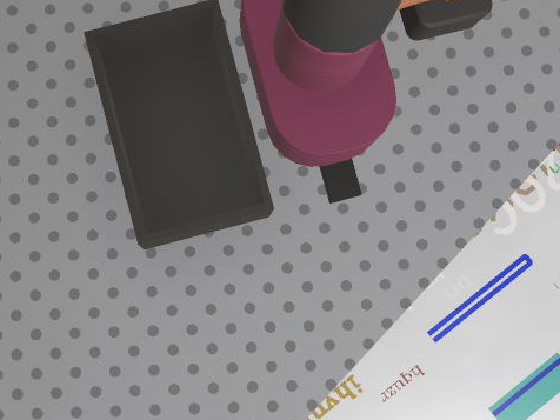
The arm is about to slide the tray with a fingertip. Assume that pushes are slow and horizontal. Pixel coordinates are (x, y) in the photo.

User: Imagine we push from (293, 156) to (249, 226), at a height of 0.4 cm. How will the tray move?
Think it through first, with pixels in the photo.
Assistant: In the photo, it goes mostly down.
The center of mass is at (179, 129). Projected to the push's height, it's at (180, 134).
The push's line passes right of the center of mass.
Pushing down, right of the center of mass, turns it clockwise.
Answer: It slides, and turns clockwise by about 25° (seen from above).
